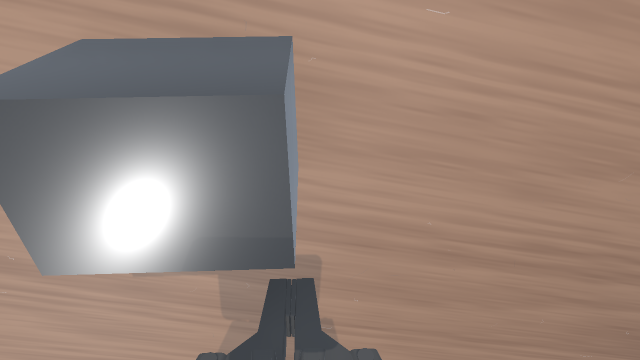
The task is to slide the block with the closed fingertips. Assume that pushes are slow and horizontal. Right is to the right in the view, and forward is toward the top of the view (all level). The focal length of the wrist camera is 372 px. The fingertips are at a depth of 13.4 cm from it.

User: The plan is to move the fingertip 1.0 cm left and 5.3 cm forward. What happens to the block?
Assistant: It slides, and turns counterclockwise by about 30° (seen from above).

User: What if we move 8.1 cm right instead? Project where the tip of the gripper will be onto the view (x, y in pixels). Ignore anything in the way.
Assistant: (513, 284)

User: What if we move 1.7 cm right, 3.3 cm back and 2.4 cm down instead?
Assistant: (333, 297)

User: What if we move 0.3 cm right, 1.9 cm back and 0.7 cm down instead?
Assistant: (302, 307)
